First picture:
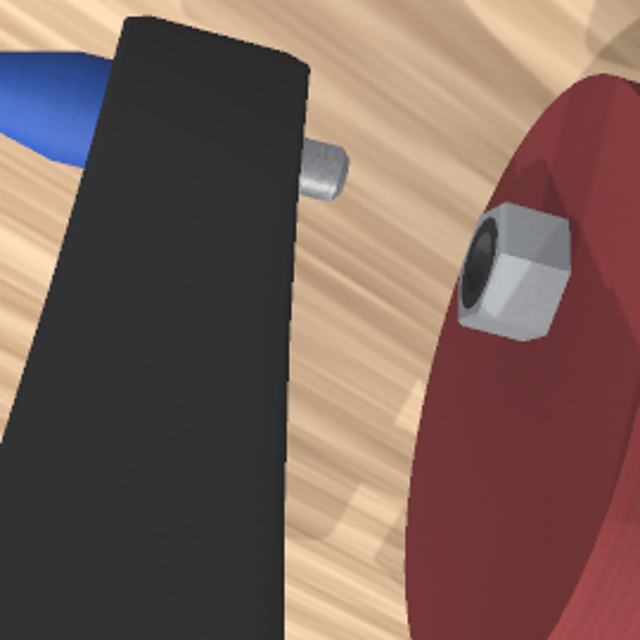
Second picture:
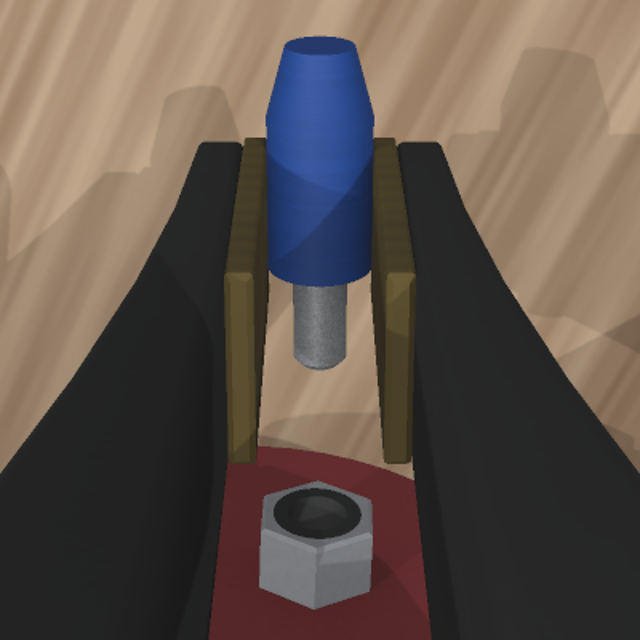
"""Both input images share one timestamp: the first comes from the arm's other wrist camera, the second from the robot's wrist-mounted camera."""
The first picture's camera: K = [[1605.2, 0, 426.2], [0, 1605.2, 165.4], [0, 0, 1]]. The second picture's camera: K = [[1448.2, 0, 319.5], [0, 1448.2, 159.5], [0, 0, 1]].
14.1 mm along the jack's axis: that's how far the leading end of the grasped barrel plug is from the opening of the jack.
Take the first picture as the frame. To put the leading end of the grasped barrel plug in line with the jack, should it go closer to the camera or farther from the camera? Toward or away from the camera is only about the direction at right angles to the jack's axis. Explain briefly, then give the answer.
The first picture: tip at (343, 176), jack at (479, 262)
The second picture: tip at (320, 361), jack at (317, 513)
Let g be the gap along the axis, d the offset away from the first picture's camera, and s the offset downward in the first picture
s ≈ -4.5 mm
In the first picture it looks 14.8 mm out along the axis: 0.96 g + 0.28 d = 14.8
In the second picture it looks -0.4 mm across the axis (right is positive): -0.73 d - 0.68 s = -0.4
Solving: g = 14.0 mm, d = 4.7 mm
Answer: closer

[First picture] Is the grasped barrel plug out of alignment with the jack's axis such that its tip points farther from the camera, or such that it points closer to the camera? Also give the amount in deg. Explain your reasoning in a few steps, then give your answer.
If it were straight, the grasped barrel plug would be seen about 79° from end-on
It's seen about 81° from end-on
Its rear end leans 81 - 79 = 2° farther from the camera, so its tip points closer to the camera
Answer: closer, 2 deg

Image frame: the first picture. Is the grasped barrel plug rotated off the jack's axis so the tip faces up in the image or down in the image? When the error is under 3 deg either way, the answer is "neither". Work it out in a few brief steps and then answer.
Tip at (343, 176)
30 mm back along its center line: (34, 97)
If it were straight, that would be at (36, 89)
The difference has a component of 8.5 px down in the image
At about 10.8 px/mm, that's 8.5 / 10.8 = 0.8 mm
Its rear end leans asin(0.8 / 30) = 2° that way, so its tip points up in the image
Answer: neither
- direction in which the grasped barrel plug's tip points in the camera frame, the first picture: [0.95, 0.25, 0.21]
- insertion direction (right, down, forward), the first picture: [0.93, 0.27, 0.23]
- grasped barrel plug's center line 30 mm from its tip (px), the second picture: (320, 85)
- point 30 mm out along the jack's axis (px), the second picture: (328, 245)
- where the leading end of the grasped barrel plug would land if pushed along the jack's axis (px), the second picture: (315, 478)
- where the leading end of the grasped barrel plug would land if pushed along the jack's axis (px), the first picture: (478, 215)

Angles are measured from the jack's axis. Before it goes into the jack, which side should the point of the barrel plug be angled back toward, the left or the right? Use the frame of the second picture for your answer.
It should be angled back toward the left.

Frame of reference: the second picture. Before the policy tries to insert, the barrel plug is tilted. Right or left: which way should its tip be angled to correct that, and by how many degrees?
Left, 2 degrees
